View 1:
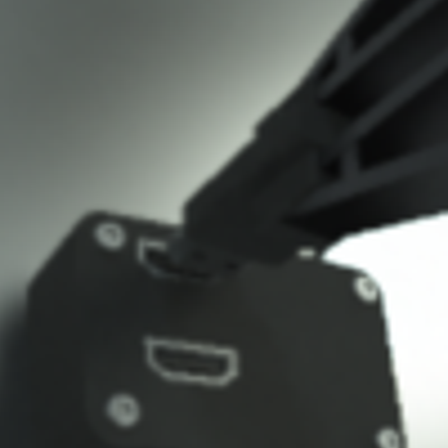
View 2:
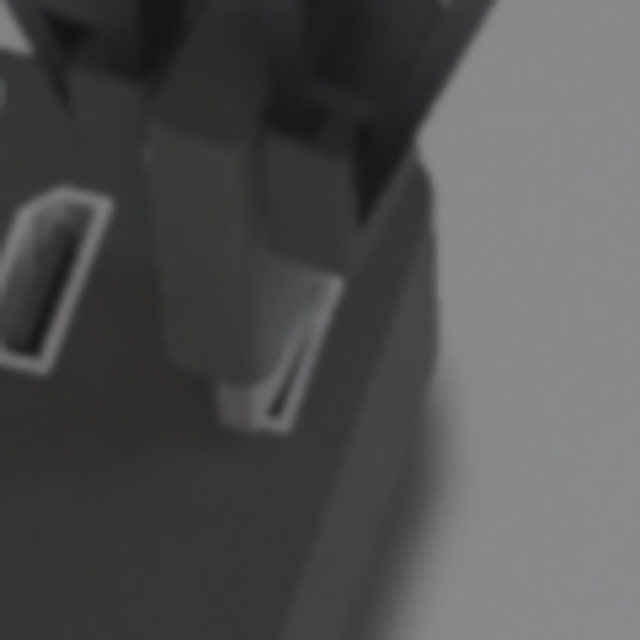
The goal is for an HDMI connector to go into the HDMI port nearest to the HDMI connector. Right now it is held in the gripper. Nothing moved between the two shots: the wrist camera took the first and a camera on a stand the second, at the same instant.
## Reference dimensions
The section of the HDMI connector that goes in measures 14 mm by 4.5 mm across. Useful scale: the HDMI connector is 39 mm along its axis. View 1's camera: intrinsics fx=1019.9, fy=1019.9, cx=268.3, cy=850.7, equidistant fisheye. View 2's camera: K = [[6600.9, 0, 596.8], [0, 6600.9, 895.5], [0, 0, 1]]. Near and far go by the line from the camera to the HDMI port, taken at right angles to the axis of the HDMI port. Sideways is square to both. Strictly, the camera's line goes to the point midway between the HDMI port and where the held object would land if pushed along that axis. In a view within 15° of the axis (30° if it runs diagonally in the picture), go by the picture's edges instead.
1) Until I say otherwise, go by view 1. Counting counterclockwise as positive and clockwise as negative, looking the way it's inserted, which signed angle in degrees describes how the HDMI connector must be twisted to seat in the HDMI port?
7°
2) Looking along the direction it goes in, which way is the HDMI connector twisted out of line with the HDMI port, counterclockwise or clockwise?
It's twisted 7° clockwise out of line.
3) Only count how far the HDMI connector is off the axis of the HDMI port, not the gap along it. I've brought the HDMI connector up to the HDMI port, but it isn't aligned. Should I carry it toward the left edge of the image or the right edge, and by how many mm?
The left edge, 1.9 mm
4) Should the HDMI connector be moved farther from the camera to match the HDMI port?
No
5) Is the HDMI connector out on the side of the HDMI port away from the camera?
Yes
